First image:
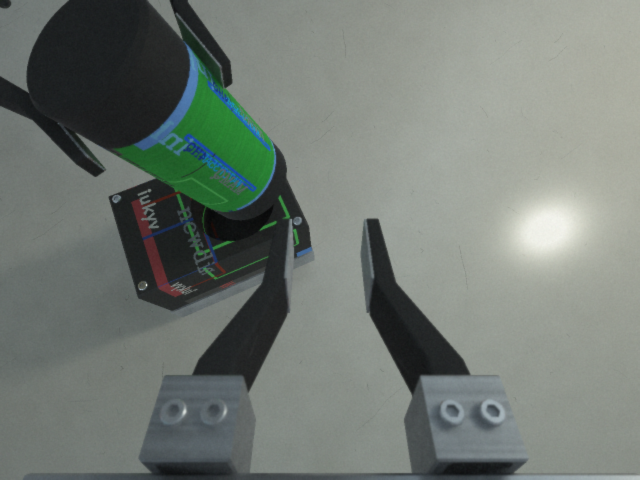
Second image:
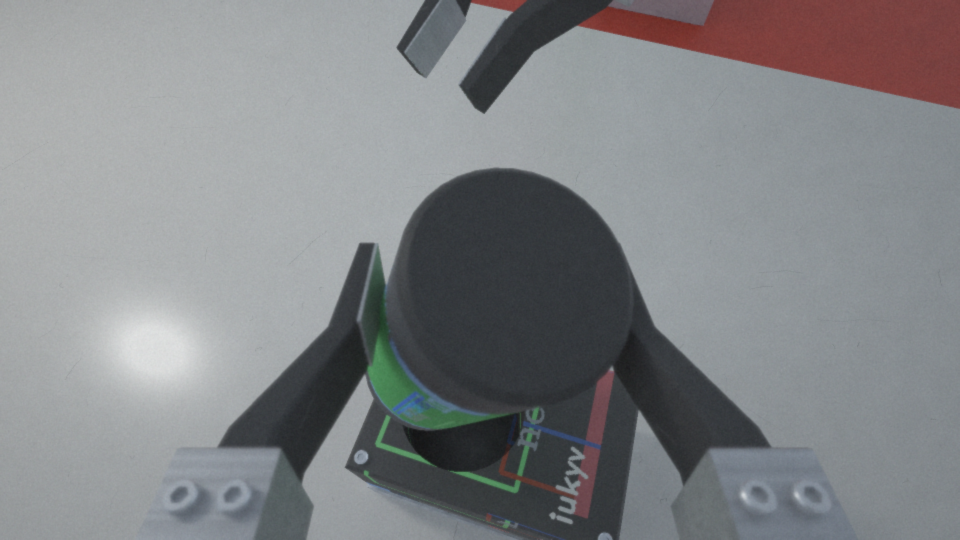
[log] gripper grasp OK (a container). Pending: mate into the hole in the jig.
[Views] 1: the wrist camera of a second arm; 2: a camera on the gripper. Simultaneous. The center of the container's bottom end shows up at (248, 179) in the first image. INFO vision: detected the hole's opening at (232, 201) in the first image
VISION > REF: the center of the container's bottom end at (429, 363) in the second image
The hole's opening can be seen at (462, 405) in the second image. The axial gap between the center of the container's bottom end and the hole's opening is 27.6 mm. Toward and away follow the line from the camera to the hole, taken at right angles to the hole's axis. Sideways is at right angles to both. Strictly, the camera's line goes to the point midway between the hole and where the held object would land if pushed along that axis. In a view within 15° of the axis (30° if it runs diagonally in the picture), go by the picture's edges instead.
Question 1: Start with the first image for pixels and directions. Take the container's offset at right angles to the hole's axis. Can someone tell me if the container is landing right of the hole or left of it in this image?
It's landing right of it.
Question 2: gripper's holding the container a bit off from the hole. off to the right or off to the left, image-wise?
to the right
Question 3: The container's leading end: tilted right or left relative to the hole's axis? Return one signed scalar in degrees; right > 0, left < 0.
17
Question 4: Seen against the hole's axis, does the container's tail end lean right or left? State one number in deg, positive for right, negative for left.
-17
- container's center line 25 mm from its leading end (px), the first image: (224, 160)
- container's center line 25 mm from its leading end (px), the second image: (442, 352)
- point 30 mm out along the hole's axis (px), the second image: (460, 384)
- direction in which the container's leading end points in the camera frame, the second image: [-0.27, 0.33, 0.90]
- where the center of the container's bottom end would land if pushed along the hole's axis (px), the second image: (435, 385)
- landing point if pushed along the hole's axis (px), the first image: (256, 199)
